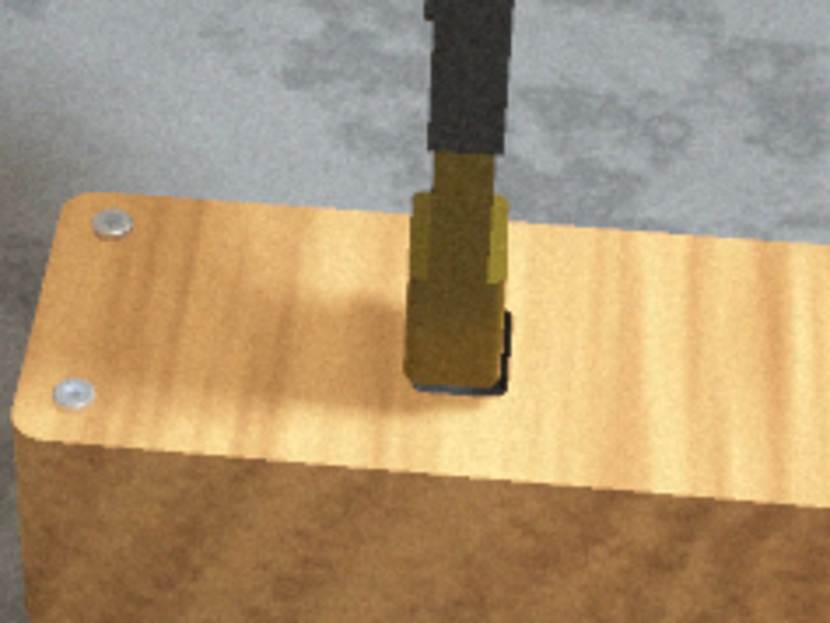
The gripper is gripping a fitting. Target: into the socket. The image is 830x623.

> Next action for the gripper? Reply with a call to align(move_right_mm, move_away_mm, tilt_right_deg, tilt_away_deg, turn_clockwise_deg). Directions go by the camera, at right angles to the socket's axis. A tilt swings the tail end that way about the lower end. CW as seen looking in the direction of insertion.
align(0.9, 2.2, 0, 0, 2)
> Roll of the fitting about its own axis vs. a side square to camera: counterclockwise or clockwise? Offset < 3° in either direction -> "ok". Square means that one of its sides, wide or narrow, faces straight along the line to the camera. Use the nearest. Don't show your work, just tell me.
ok
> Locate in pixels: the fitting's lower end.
[452, 342]
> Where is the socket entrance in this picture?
[462, 349]
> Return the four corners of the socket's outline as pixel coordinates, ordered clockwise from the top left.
[418, 300], [514, 308], [507, 399], [409, 391]
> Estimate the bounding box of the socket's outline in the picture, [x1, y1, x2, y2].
[409, 300, 514, 399]
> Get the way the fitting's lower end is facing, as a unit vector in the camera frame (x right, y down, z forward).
[0.04, 0.76, 0.64]
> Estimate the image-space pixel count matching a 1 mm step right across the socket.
10.8
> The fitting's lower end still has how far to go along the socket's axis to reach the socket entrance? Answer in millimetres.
3 mm
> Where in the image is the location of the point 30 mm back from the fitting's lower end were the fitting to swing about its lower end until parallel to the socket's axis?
[466, 89]
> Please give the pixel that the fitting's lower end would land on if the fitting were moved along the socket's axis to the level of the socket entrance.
[451, 364]
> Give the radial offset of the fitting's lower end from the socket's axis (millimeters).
2 mm
